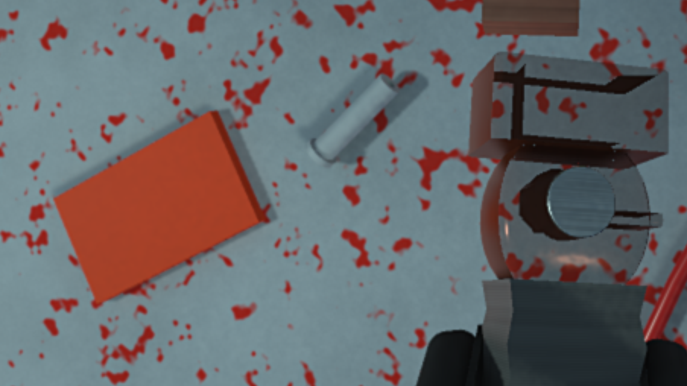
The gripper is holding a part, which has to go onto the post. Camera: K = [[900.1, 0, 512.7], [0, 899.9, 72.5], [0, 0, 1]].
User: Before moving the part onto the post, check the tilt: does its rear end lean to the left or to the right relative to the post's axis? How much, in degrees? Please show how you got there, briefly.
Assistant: Leading end at (566, 74)
30 mm back along its center line: (559, 318)
If it were straight, that would be at (559, 318)
The difference has a component of 0.2 px to the right
At about 8.41 px/mm, that's 0.2 / 8.41 = 0.0 mm
Its rear end leans asin(0.0 / 30) = 0° that way
=> 0°

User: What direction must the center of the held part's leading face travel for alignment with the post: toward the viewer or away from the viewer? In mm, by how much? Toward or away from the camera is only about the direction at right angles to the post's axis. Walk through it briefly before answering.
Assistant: Leading end at (566, 74), post at (530, 28)
Gap along the axis ≈ 5.4 mm
Pushed straight on, it lands at (567, 34)
Its miss has a component of 4.4 px away from the viewer
Scale that way ≈ 2.3 px/mm
Offset = 4.4 / 2.3 = 1.9 mm
=> 1.9 mm toward

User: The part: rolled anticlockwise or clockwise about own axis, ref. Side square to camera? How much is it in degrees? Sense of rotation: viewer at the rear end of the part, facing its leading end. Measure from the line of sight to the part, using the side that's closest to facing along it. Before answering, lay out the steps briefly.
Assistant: Across its leading end, its midline runs from (483, 66) to (646, 83)
Square to the camera, that would run from (481, 72) to (652, 77)
So it's rolled about 17° clockwise
=> 17° clockwise

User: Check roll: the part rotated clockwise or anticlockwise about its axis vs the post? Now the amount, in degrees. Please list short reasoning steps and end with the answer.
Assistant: Across its leading end, its midline runs from (483, 66) to (646, 83)
Matched to the post, that would run from (481, 72) to (652, 77)
So it's rolled about 17° clockwise
=> 17° clockwise

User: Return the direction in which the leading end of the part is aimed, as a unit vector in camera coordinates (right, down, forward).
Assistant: [0.04, -0.97, 0.25]

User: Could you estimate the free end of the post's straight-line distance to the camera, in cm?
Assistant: 11.5 cm
